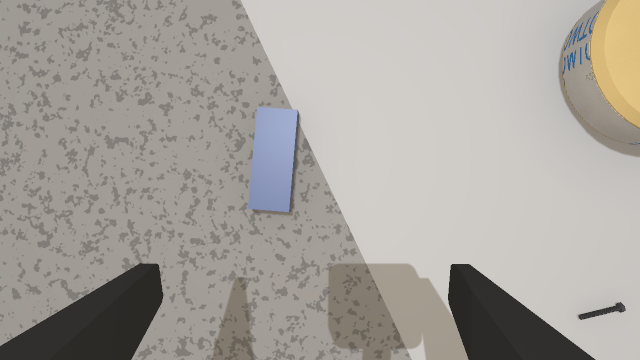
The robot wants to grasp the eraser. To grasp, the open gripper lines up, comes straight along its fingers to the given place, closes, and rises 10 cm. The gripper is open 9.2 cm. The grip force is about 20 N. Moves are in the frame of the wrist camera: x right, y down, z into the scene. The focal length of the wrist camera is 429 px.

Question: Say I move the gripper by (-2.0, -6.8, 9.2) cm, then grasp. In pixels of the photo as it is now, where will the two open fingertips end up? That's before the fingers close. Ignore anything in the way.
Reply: (187, 113) and (359, 111)

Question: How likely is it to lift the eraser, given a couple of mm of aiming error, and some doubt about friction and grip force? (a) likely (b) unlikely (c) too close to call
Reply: c

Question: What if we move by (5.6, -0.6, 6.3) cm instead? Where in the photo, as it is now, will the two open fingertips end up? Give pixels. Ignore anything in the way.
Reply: (330, 237) and (529, 237)

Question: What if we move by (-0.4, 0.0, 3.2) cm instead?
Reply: (181, 261) and (415, 262)
